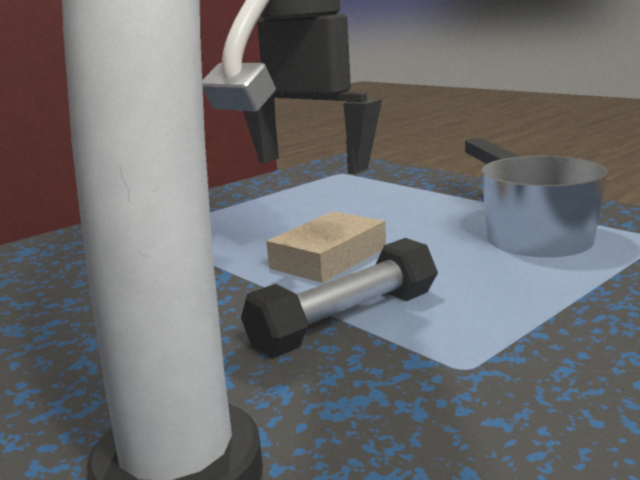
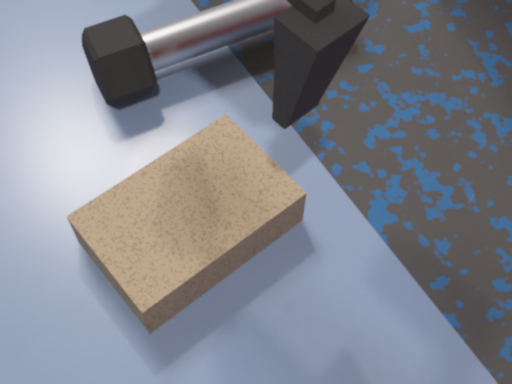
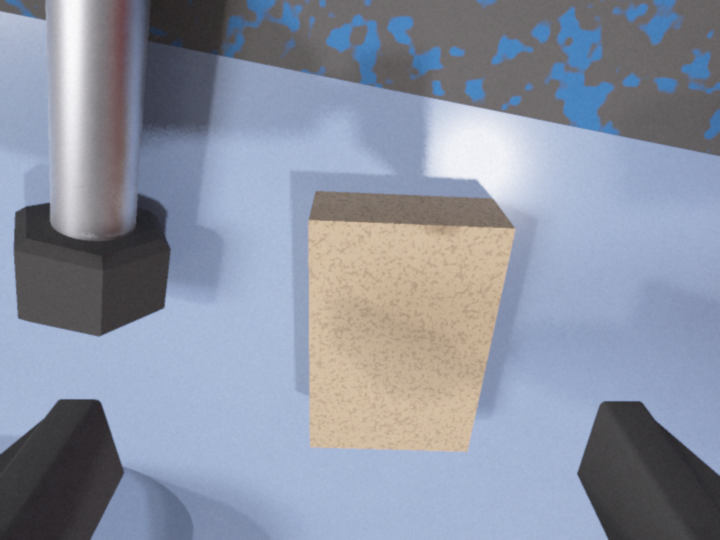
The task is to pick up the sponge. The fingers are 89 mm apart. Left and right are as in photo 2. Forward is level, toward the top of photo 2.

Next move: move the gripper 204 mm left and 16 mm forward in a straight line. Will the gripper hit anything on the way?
No
